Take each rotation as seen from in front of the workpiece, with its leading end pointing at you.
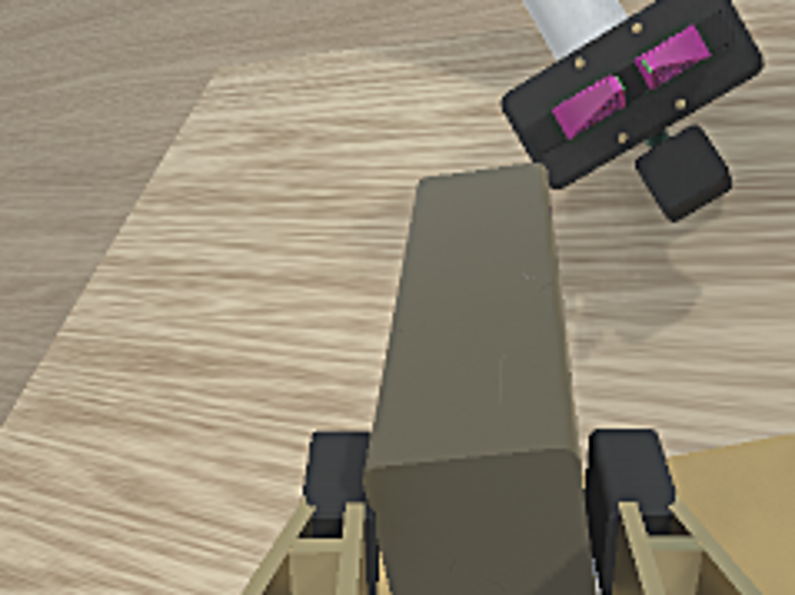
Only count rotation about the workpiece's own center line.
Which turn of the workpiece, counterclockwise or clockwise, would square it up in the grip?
counterclockwise
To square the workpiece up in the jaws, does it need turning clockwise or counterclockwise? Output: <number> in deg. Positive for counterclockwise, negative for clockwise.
10
